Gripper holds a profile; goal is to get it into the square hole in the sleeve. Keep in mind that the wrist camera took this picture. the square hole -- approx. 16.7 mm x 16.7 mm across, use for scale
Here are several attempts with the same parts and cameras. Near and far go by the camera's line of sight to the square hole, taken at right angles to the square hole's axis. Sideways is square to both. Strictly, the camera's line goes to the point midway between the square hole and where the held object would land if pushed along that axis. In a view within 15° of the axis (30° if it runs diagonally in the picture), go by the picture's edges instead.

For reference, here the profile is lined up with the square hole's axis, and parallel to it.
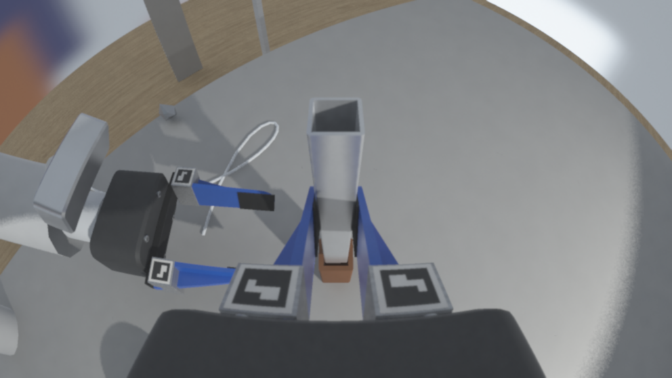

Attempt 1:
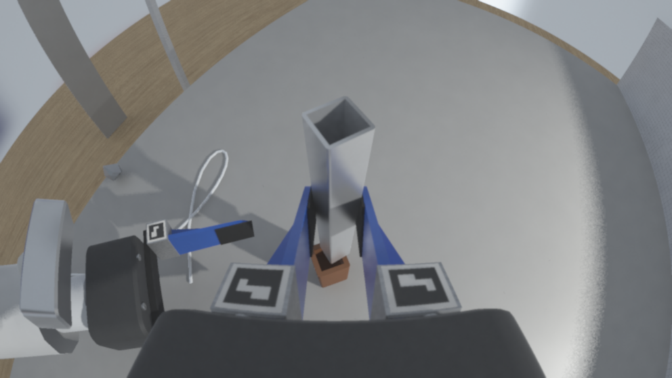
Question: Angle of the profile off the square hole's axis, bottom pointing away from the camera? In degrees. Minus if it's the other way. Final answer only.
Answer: 2
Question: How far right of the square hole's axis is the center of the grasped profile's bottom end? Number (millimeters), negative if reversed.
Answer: 4.4
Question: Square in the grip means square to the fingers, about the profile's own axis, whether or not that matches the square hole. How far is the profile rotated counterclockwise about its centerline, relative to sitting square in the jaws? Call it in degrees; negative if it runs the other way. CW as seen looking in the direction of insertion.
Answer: 31
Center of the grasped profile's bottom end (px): (334, 249)
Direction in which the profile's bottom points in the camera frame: [-0.01, 0.48, 0.88]

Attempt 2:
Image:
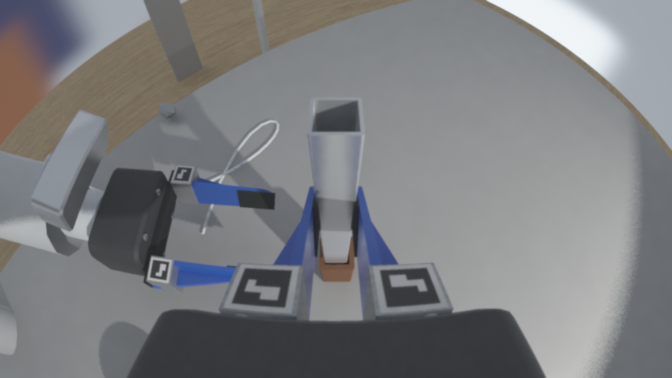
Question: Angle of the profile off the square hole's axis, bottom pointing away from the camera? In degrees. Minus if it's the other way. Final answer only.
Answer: 0
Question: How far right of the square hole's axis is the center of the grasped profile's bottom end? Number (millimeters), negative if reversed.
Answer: -0.8
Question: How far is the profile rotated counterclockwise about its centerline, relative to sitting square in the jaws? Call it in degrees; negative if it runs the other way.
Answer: 0
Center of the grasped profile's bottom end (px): (335, 251)
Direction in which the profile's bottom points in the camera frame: [0.00, 0.51, 0.86]

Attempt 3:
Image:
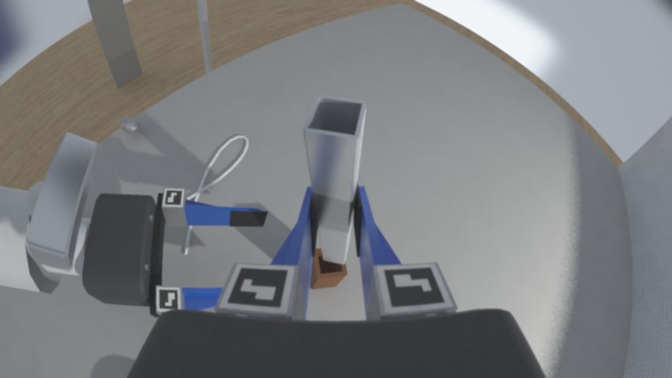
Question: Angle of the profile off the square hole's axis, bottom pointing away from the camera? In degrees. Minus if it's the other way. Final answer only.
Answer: 6
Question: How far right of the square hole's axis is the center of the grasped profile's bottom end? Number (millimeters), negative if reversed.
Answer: 0.1
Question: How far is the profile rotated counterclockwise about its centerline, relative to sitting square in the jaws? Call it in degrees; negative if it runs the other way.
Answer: -12
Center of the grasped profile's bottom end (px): (336, 251)
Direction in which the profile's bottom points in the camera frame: [0.00, 0.51, 0.86]

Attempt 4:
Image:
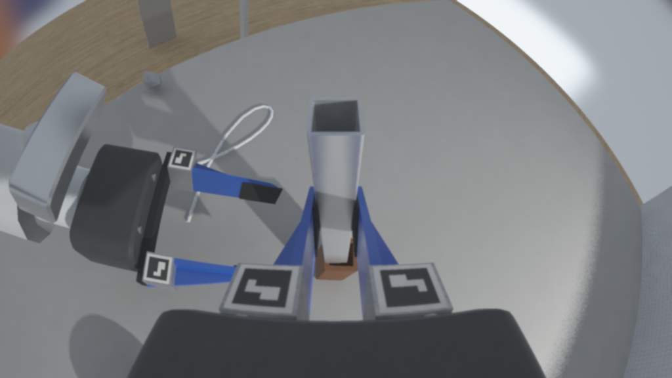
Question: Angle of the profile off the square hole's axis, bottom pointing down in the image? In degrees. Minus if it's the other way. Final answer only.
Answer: 3
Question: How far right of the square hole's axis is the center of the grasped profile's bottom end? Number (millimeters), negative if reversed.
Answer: -4.7
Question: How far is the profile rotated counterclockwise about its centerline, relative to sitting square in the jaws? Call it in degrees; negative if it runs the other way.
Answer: 0
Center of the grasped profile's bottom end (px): (335, 251)
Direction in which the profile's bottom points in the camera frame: [0.00, 0.51, 0.86]

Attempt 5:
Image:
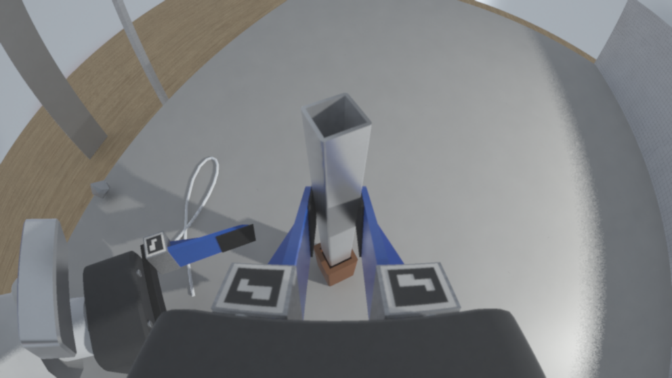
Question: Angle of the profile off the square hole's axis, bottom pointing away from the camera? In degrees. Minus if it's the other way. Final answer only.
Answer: 0
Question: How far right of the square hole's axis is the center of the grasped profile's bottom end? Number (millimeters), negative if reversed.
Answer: 0.2
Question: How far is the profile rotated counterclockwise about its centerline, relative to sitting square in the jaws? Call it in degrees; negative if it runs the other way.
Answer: 27
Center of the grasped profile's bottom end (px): (335, 251)
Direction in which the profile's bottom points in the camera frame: [0.00, 0.51, 0.86]

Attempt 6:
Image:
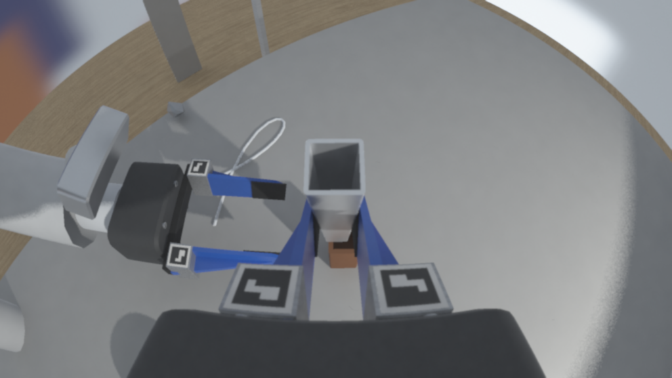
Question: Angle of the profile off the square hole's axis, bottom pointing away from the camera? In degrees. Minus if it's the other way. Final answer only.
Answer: 14
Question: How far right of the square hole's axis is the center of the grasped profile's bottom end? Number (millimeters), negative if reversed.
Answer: -5.9
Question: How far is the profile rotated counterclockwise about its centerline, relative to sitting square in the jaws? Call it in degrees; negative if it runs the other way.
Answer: 0
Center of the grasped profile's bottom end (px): (336, 230)
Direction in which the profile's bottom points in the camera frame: [0.01, 0.28, 0.96]

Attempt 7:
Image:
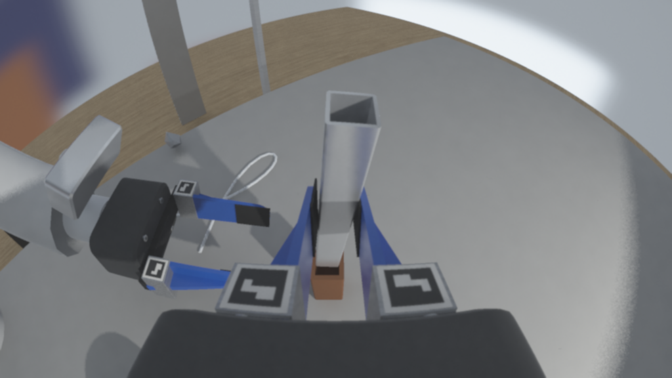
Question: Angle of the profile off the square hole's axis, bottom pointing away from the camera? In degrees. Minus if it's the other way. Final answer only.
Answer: 9
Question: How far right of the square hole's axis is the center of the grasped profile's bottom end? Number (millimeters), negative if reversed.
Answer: 0.5
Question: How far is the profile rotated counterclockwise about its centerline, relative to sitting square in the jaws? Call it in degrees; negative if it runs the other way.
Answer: 0
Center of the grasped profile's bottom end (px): (327, 255)
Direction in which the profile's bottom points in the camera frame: [-0.08, 0.54, 0.83]
